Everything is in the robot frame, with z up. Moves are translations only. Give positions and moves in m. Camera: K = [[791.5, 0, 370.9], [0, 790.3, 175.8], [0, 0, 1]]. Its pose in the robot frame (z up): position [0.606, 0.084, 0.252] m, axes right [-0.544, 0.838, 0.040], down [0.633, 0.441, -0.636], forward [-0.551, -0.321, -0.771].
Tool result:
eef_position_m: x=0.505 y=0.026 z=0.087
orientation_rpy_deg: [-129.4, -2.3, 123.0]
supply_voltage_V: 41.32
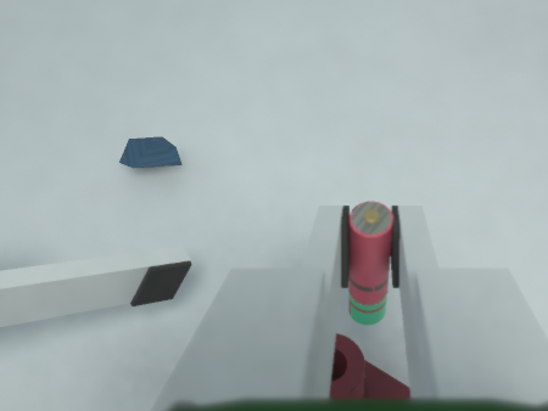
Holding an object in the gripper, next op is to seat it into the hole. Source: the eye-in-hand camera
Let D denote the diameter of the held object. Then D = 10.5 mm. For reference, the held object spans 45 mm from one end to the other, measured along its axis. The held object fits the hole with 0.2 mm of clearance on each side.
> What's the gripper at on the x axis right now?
0.505 m
